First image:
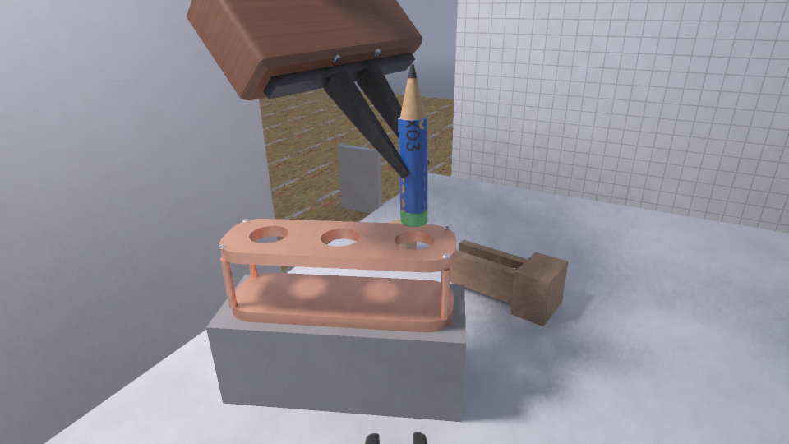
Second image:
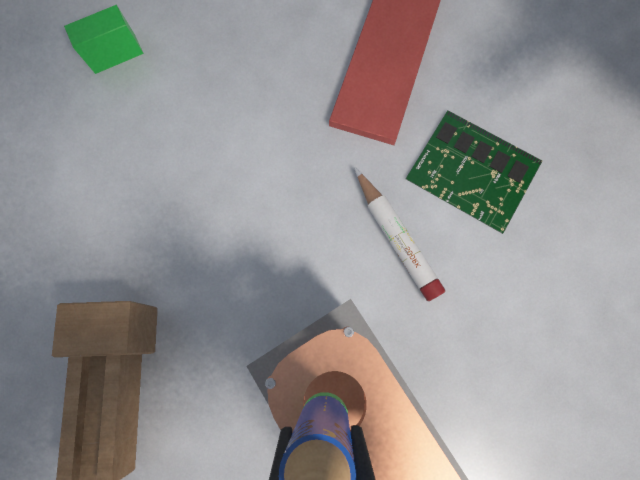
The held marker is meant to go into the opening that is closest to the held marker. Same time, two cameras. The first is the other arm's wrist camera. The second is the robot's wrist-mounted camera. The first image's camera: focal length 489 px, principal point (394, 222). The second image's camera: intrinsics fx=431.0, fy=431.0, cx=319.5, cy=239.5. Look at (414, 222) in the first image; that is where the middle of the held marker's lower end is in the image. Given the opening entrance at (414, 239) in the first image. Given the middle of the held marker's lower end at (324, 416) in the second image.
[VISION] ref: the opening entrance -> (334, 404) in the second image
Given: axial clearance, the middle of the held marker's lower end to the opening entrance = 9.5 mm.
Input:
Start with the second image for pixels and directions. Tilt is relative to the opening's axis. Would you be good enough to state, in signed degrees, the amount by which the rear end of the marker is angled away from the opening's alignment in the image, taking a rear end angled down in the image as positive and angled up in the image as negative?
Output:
+2.2°
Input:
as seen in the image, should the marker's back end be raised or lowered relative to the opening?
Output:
it should be raised.
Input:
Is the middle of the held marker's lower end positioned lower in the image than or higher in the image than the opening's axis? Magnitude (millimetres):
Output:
Lower, 2.8 mm
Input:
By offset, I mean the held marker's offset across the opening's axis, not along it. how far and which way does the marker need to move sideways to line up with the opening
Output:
3.8 mm right
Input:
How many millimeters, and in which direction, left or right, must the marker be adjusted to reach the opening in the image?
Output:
3.8 mm, right
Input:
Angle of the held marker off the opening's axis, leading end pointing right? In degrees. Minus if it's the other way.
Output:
1.6
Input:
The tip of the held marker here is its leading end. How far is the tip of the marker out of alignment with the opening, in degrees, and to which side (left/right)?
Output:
1.6 degrees, right
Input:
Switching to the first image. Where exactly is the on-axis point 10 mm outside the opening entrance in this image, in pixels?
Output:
(414, 224)
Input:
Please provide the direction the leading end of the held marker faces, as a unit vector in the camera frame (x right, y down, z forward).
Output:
[0.03, 0.92, 0.39]
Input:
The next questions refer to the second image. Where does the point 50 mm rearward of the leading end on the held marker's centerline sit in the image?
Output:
(319, 457)
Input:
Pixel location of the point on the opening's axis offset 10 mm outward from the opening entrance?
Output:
(335, 407)
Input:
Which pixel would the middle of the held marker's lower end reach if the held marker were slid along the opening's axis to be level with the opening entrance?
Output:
(324, 412)
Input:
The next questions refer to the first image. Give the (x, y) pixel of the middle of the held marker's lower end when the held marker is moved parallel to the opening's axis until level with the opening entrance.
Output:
(414, 236)
